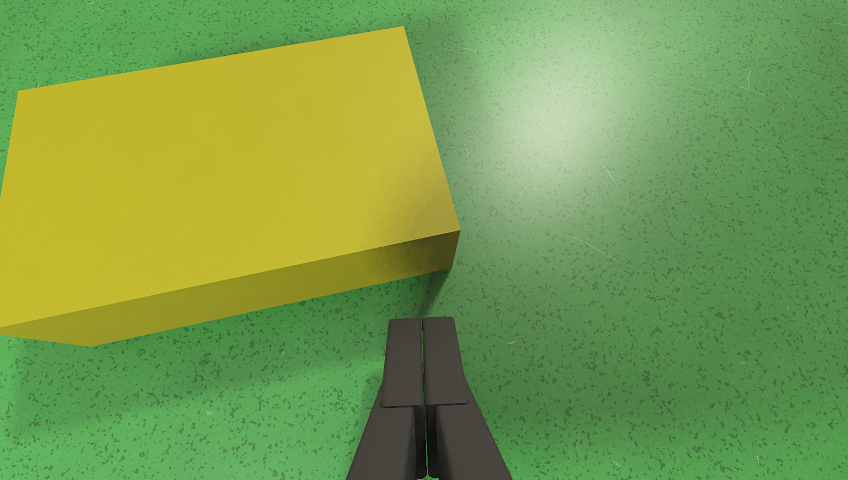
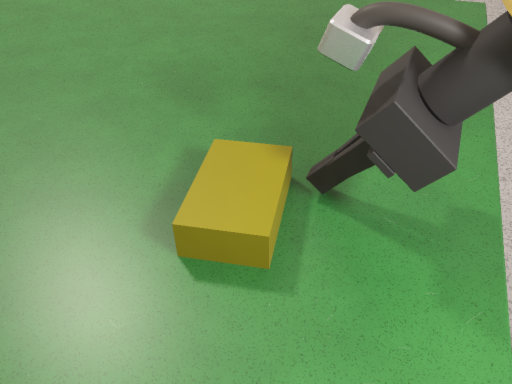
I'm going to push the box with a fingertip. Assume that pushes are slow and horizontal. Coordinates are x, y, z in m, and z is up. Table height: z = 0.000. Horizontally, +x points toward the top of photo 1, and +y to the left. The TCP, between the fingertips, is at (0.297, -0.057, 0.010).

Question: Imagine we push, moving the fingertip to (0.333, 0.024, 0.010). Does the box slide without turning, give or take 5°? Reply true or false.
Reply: false
